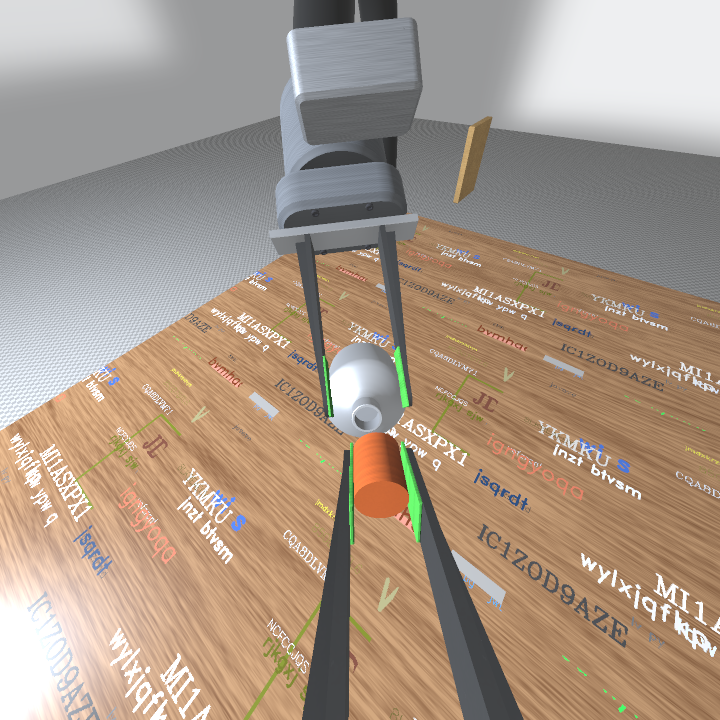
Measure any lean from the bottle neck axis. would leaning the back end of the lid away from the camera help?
no
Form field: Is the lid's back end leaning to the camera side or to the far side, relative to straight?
The back end leans 12° to the far side.
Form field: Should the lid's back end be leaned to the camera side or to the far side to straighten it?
The back end should be leaned 12° to the camera side.
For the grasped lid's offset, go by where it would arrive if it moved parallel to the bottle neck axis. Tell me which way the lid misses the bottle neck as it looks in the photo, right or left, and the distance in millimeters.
Right, 2.7 millimeters
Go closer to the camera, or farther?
Closer.
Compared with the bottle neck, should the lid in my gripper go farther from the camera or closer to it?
It should go closer to the camera.
